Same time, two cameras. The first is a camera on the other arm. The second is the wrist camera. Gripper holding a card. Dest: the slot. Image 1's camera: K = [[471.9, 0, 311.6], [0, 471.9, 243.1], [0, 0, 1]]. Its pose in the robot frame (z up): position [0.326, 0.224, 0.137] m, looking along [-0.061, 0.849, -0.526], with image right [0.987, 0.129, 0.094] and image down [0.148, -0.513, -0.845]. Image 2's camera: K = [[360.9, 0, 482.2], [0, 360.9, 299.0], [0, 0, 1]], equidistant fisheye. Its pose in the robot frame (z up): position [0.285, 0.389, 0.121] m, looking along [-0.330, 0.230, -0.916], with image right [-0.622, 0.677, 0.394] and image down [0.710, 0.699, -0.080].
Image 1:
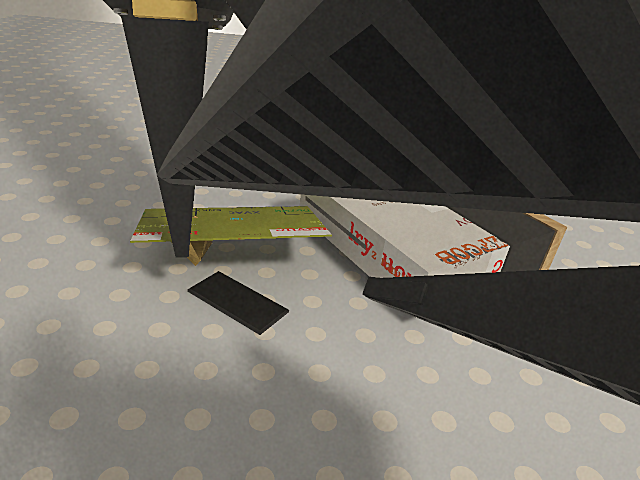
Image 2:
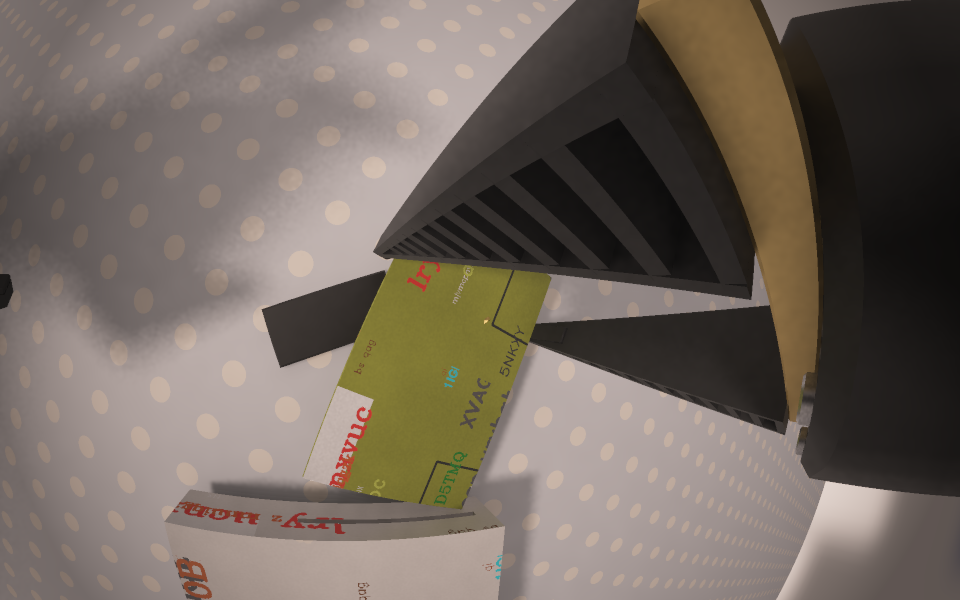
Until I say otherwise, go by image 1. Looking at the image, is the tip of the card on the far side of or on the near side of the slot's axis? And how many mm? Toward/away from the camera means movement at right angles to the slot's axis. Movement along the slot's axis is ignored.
Near side, 1.5 mm
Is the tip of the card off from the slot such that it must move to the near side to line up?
No
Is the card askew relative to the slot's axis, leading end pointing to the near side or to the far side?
Near side
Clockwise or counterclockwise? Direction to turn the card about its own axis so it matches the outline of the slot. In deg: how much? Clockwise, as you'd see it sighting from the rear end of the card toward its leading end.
Clockwise, 14 deg
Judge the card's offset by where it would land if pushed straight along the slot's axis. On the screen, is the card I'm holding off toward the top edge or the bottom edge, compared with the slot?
top
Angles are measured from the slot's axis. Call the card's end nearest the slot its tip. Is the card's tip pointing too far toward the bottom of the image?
Yes
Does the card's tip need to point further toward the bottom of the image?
No
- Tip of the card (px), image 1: (318, 219)
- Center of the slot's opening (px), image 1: (333, 220)
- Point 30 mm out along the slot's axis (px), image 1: (282, 232)
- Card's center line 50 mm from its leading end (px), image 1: (217, 222)
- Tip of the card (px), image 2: (390, 498)
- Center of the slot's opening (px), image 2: (389, 520)
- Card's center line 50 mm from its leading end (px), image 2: (453, 342)
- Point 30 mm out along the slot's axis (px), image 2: (389, 429)
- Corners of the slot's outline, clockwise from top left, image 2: (298, 518), (473, 511), (476, 515), (297, 522)
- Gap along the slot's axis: 9.2 mm
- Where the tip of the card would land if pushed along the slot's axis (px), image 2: (390, 524)
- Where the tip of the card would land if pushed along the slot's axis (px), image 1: (333, 216)
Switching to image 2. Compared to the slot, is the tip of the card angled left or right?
Left.
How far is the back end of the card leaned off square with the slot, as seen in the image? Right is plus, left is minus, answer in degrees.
20°
